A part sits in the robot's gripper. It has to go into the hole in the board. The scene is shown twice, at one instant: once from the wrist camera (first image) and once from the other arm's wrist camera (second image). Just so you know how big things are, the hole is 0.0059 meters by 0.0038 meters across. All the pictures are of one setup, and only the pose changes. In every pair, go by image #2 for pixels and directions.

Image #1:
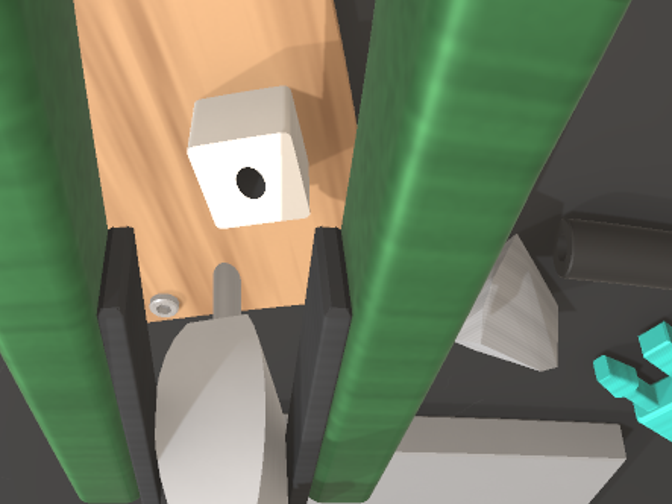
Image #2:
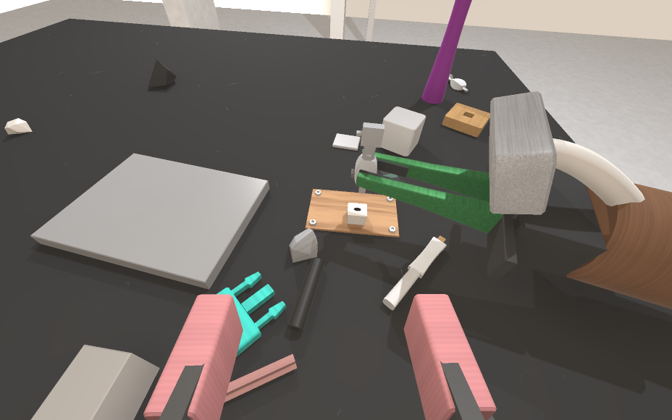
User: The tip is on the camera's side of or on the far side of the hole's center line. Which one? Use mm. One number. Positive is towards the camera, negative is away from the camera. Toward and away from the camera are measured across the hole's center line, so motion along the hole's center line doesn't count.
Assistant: -2.0

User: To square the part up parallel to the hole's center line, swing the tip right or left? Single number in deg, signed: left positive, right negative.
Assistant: -1
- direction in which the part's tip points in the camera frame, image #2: [-0.04, 0.63, 0.78]

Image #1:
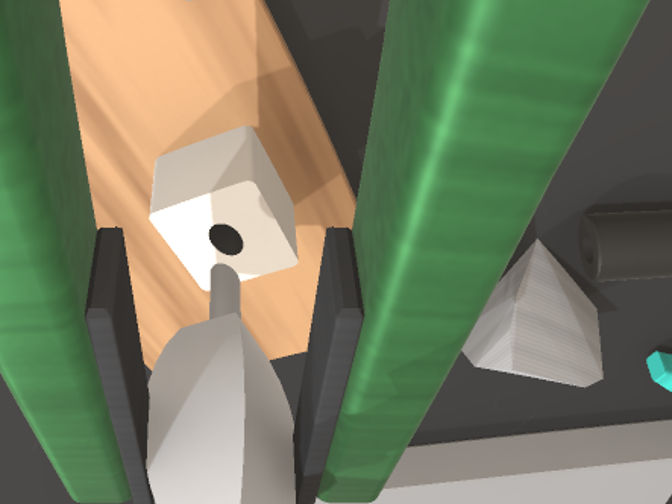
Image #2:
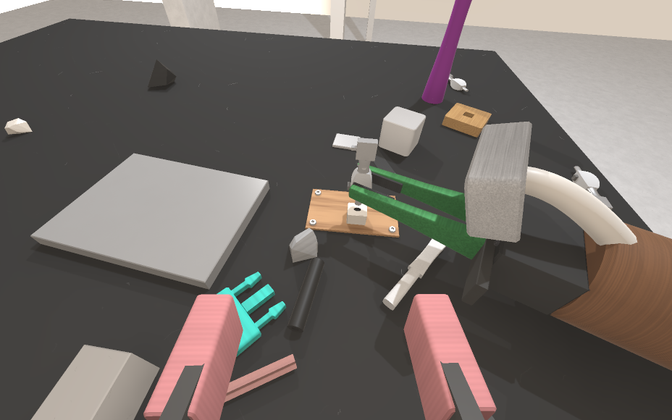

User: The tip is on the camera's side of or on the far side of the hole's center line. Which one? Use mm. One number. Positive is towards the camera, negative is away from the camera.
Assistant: -0.2

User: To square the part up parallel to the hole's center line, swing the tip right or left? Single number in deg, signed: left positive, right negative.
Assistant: 0
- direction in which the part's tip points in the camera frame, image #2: [-0.04, 0.67, 0.74]

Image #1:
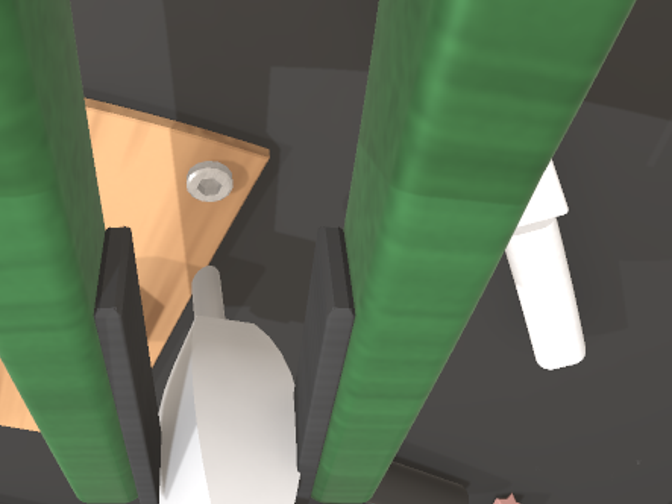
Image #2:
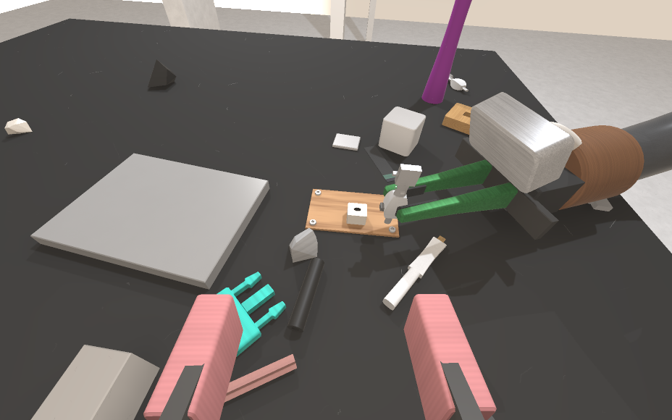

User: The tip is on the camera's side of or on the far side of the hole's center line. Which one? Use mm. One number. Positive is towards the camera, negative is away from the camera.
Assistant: 6.9

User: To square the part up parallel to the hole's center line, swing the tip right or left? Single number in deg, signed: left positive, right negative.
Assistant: -4
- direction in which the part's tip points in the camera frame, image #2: [-0.09, 0.61, 0.79]
